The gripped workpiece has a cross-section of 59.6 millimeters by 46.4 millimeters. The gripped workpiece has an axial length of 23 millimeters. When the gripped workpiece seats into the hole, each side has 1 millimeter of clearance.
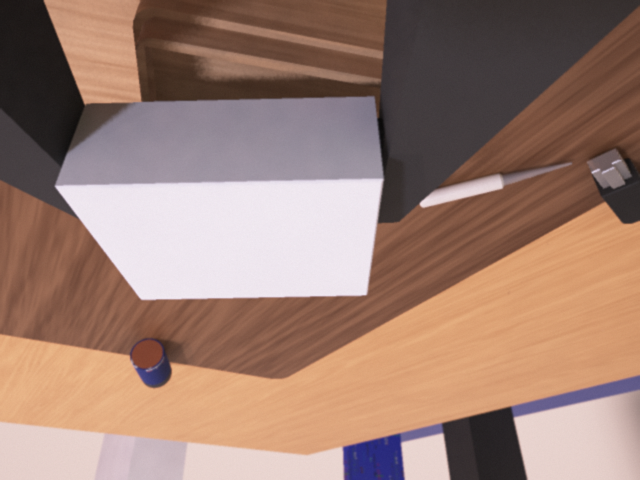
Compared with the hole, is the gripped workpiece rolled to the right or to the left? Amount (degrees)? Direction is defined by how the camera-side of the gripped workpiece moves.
Left, 14°
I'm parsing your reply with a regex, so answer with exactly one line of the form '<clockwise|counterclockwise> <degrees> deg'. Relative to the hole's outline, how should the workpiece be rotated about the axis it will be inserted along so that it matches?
clockwise 14 deg
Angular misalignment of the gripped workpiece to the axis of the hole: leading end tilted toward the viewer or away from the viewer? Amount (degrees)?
0°
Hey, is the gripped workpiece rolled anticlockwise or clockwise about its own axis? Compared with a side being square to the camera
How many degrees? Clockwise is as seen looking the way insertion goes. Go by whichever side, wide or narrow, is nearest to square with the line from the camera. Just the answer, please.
Anticlockwise, 12°
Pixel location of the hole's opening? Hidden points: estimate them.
[275, 148]
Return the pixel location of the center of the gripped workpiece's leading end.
[246, 173]
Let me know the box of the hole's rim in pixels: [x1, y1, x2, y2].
[144, 46, 421, 215]
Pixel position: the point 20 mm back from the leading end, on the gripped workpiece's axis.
[240, 240]
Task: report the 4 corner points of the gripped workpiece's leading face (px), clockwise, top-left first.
[86, 102], [374, 95], [361, 224], [155, 228]
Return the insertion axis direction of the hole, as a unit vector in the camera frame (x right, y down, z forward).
[-0.01, -0.84, 0.55]
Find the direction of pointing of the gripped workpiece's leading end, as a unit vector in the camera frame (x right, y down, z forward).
[-0.01, -0.84, 0.55]
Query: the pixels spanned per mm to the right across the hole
3.8
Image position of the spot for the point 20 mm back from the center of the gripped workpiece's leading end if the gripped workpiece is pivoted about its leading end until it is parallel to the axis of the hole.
[240, 240]
